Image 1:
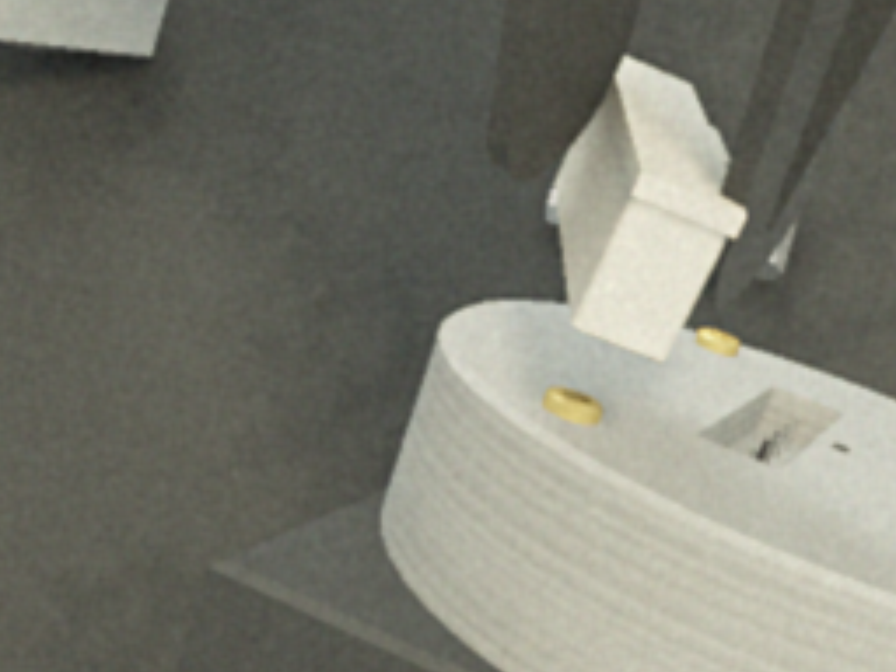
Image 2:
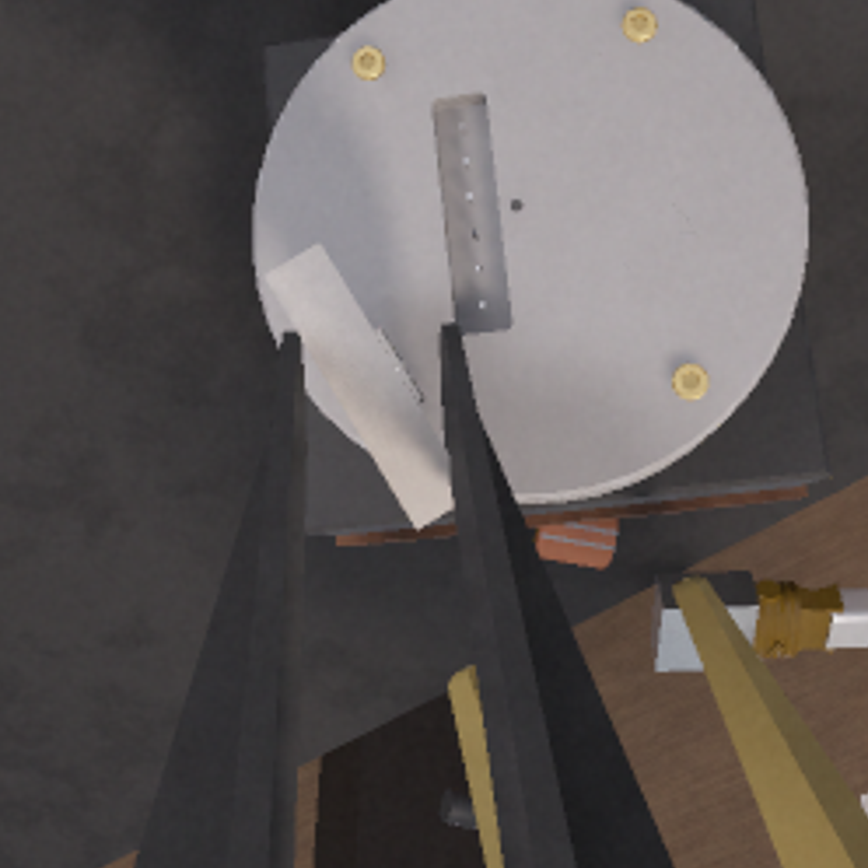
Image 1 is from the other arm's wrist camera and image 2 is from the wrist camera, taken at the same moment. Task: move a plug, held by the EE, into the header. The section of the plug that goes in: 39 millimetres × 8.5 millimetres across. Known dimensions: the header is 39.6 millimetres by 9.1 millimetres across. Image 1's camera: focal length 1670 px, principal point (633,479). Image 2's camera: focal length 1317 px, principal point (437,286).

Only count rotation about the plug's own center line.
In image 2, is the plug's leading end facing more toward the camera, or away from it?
Away
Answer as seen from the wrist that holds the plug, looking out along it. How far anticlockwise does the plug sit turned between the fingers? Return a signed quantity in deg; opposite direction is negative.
+28
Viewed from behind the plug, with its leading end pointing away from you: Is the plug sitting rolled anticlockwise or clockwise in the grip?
Anticlockwise
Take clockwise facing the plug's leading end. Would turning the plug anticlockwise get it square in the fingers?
Yes
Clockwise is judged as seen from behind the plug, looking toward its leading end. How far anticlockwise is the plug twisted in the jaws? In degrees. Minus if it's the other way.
+28
